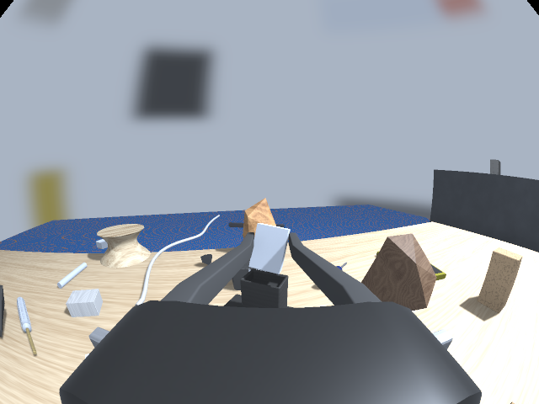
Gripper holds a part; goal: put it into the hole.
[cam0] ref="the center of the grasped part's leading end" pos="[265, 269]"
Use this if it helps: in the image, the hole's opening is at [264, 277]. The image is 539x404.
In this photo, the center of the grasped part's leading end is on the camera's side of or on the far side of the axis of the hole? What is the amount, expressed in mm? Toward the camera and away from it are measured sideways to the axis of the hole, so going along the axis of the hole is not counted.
Far side, 2.2 mm
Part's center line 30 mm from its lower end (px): [273, 232]
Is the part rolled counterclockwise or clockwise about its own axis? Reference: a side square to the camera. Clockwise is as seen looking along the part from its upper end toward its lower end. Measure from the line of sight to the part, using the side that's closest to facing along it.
Clockwise
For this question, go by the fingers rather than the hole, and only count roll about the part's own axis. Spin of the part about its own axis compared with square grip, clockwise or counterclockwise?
Clockwise
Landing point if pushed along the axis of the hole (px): [265, 276]
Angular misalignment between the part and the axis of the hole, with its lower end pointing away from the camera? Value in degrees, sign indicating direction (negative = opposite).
-11.9
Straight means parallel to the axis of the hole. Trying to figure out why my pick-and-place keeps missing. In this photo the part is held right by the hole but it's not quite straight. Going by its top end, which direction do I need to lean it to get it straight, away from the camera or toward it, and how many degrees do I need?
Toward the camera, 11.9°
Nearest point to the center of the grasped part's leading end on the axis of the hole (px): [264, 270]
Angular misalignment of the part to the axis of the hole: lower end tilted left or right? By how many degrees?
Left, 11.5 degrees
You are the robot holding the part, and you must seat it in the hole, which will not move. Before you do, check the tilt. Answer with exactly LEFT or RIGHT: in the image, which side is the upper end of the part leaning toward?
RIGHT
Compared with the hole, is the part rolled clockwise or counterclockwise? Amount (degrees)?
Counterclockwise, 9.6 degrees
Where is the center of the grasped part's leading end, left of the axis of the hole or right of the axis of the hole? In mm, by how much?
Right, 0.8 mm
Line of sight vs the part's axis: 76.2 degrees
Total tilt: 16.5 degrees
